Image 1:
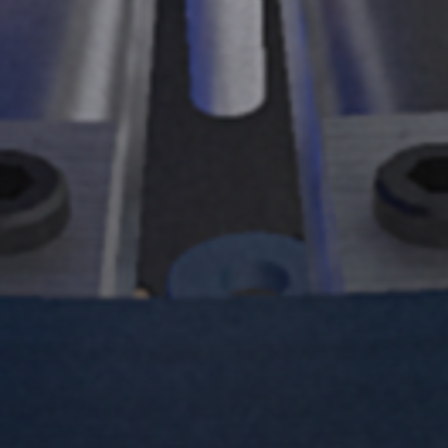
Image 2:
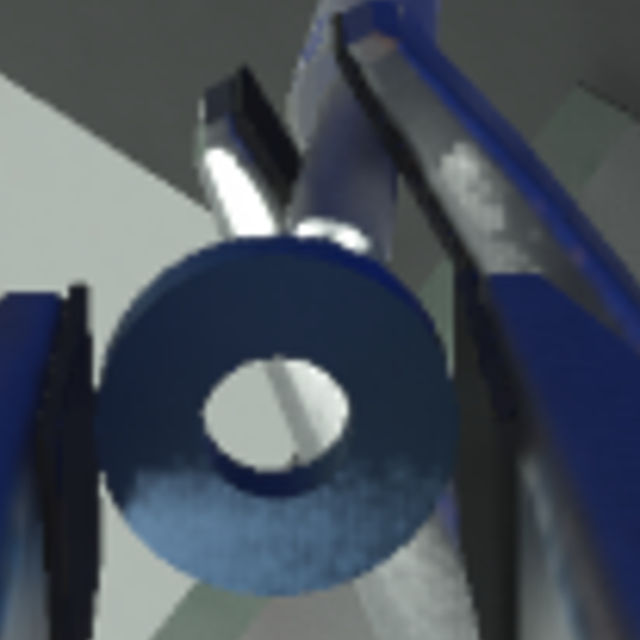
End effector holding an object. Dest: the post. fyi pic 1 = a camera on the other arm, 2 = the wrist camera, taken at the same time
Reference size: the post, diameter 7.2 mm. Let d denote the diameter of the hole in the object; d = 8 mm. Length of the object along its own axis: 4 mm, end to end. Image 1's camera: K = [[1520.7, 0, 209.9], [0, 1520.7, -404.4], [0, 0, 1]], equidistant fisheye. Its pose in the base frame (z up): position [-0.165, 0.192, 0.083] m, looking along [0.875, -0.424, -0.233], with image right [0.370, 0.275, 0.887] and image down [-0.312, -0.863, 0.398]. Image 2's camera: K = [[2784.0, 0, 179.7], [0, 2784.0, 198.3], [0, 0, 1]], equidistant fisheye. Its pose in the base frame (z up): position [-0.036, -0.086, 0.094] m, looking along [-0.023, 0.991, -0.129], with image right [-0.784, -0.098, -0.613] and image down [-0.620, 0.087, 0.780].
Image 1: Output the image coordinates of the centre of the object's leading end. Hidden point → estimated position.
(254, 279)
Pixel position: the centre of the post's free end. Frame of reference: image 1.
(228, 94)
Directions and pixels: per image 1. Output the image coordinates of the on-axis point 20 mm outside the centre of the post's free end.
(235, 242)
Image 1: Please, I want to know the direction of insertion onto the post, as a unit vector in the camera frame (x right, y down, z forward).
[-0.04, -0.96, -0.28]
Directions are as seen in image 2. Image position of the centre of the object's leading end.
(275, 401)
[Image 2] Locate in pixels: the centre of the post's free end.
(331, 273)
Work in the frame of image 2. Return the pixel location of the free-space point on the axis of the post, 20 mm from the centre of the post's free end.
(315, 360)
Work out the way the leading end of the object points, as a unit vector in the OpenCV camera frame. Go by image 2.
[0.01, -0.28, 0.96]
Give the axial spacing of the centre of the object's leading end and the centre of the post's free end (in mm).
26.0
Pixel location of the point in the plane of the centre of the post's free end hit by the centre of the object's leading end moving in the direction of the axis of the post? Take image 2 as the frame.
(301, 283)
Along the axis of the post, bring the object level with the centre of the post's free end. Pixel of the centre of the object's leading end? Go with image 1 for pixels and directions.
(247, 92)
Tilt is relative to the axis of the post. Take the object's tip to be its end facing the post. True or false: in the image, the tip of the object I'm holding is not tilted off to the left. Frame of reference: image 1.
True
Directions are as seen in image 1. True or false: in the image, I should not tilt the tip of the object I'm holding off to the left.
False
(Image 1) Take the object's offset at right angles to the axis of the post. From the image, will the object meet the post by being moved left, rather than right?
Yes
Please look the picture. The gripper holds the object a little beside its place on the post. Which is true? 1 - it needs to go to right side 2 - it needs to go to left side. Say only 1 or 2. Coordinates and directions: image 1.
2
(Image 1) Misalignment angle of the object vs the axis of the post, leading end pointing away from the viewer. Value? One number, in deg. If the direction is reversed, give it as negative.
5.9
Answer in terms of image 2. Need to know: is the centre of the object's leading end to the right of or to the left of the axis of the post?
left
